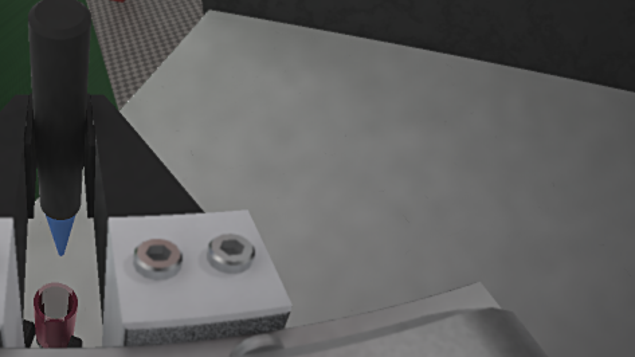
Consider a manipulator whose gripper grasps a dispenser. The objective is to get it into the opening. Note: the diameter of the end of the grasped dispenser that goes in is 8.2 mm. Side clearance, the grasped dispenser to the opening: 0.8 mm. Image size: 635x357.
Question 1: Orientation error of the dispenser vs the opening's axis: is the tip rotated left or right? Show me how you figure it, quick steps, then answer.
Tip at [61, 253]
50 mm back along its center line: [60, 158]
If it were straight, that would be at [67, 147]
The difference has a component of 6.5 px left
At about 4.95 px/mm, that's 6.5 / 4.95 = 1.3 mm
Its back end leans asin(1.3 / 50) = 1° that way, so its tip points right
=> right
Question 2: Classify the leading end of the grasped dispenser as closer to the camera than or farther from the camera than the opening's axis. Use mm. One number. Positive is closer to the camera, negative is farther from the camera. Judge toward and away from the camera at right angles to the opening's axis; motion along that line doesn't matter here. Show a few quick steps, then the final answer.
Tip at [61, 253], opening at [55, 302]
Gap along the axis ≈ 7.4 mm
Pushed straight in, it lands at [60, 264]
Its miss has a component of 38.3 px farther from the camera
Scale that way ≈ 3.15 px/mm
Offset = 38.3 / 3.15 = 12.2 mm
=> -12.2
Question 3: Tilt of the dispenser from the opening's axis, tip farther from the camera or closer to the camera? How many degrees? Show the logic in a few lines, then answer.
If it were straight, the dispenser would be seen about 26° from end-on
It's seen about 23° from end-on
Its back end leans 26 - 23 = 3° closer to the camera, so its tip points farther from the camera
=> farther, 3 deg
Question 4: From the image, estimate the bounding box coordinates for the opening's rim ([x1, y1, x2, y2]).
[37, 286, 73, 318]
